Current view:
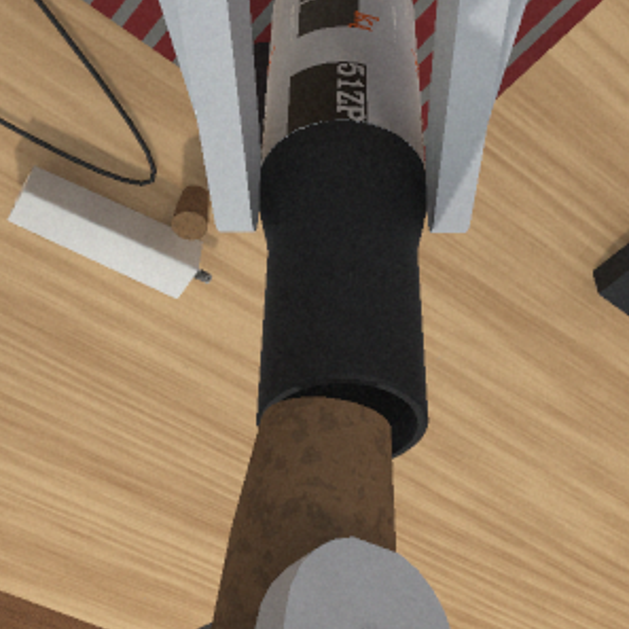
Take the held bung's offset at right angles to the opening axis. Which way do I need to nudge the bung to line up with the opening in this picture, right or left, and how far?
Right, 1.8 mm

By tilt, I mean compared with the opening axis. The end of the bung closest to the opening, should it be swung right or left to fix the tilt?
It should be swung left.

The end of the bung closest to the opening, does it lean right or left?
It leans right.

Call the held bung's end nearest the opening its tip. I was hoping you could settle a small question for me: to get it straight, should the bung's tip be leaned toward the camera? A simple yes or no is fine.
No

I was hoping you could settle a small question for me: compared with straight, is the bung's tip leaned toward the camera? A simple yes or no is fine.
Yes

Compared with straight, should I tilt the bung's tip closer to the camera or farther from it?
Farther from the camera.

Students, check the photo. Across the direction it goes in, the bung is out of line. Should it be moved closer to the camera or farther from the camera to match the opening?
Farther
